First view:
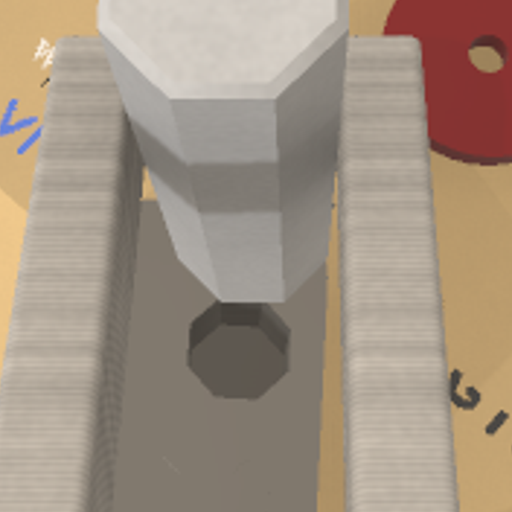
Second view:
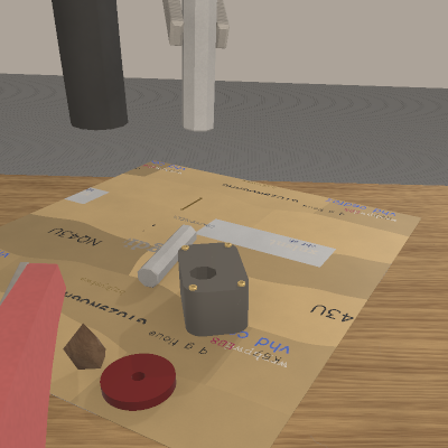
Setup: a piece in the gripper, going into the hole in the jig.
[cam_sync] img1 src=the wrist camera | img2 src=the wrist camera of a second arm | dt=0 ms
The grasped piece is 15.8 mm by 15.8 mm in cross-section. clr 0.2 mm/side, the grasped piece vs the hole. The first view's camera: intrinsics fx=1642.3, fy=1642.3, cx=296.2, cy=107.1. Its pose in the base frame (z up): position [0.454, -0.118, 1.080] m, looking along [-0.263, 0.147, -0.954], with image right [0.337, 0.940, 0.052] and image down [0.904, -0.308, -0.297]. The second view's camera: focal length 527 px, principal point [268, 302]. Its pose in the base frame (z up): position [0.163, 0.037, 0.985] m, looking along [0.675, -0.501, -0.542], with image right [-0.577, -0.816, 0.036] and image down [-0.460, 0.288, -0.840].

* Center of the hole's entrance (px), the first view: [239, 347]
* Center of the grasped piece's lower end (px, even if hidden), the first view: [253, 231]
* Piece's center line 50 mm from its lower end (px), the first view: [237, 94]
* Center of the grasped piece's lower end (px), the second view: [197, 128]
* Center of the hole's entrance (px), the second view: [203, 272]
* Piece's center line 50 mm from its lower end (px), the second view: [199, 23]
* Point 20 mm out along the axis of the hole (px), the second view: [202, 244]
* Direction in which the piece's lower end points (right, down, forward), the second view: [-0.08, 0.85, 0.52]
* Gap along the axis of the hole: 88.4 mm
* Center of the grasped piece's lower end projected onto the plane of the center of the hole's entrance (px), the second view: [202, 271]
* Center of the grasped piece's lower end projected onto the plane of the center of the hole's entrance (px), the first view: [238, 356]

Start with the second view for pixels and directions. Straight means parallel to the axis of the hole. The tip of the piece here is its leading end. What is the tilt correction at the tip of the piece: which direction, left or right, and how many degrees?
Right, 3°

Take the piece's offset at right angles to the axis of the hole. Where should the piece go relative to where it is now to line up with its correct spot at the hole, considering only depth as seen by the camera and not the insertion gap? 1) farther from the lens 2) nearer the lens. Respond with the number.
2

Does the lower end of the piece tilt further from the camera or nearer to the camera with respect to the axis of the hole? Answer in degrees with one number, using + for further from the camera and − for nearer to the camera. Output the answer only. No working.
-1

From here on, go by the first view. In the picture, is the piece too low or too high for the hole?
It's too low in the picture.
